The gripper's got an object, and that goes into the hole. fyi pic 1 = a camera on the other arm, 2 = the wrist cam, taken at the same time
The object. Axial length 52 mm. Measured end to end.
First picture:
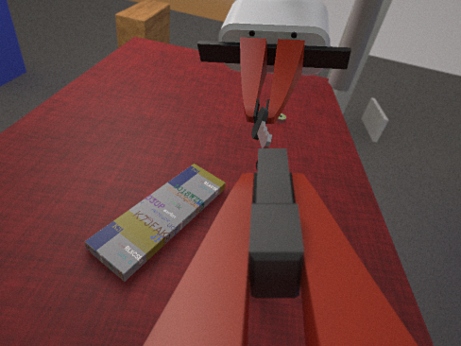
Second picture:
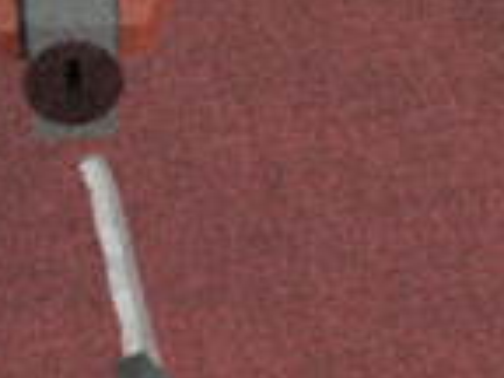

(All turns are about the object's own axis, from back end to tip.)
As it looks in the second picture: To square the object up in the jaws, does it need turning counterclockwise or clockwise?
clockwise
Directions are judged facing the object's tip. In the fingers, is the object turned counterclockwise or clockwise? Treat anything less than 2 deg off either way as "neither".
clockwise
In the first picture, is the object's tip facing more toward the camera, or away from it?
toward
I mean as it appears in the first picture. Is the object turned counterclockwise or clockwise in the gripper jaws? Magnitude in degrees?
19 deg clockwise
